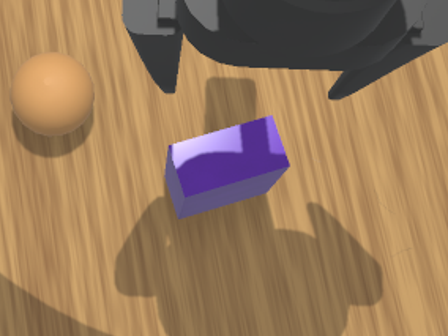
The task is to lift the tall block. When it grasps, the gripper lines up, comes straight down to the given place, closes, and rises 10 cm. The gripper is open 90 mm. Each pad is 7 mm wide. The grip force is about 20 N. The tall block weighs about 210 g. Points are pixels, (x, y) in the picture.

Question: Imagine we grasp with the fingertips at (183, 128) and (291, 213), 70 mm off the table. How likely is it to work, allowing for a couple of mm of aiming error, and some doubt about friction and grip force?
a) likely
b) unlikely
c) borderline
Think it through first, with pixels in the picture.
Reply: Way in: clear.
The fingers overlap it by 28 mm from their tips.
Width at the pads: 46 mm
Once gripped, the pads press on it about 25° from head-on.
Weight: about 210 g
Center of mass: (221, 171), 3 mm horizontally from the middle of where it's gripped
The pads can hold that.
Answer: a
